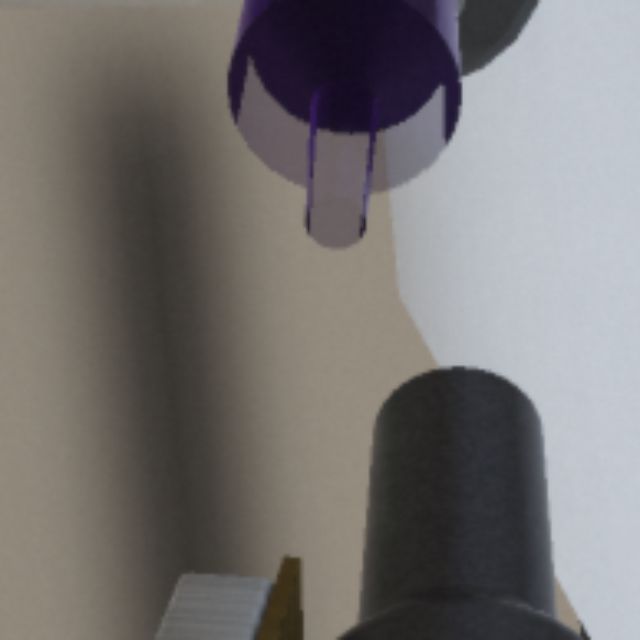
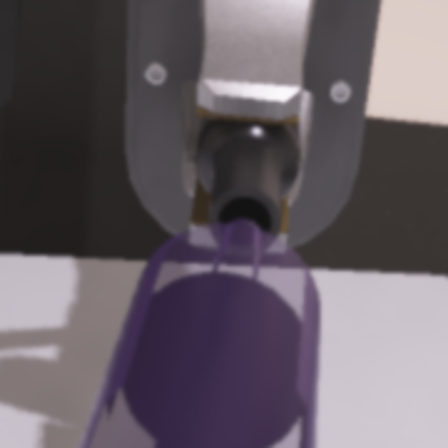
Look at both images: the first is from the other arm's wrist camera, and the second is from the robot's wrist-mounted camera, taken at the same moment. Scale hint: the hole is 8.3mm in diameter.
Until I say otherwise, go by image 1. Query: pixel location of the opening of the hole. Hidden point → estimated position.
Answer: (458,438)
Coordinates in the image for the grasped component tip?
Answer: (335,223)
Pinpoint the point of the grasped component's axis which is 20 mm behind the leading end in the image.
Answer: (344,112)
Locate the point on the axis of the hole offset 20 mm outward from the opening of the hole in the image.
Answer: (458,289)
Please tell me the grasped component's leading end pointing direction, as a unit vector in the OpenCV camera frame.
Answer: [0.12, 0.56, -0.82]
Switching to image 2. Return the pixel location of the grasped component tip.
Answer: (242,236)
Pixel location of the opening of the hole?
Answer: (244,222)
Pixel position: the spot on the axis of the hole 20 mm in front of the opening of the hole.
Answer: (241,276)
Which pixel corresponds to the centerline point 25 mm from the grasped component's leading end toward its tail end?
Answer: (226,317)
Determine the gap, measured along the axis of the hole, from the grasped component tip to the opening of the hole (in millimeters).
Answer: 29.3 mm
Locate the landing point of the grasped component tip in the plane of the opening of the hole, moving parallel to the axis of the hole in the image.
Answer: (246,160)
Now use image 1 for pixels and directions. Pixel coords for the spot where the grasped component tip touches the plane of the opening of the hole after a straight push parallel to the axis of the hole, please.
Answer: (307,429)
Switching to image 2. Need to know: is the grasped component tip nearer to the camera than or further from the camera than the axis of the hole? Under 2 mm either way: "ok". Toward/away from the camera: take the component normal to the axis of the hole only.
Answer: Nearer
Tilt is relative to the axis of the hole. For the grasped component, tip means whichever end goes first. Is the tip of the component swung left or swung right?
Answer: It's swung right.
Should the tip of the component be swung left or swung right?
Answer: It should be swung left.
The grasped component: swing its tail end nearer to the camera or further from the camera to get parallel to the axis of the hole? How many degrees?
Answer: Further, 1°
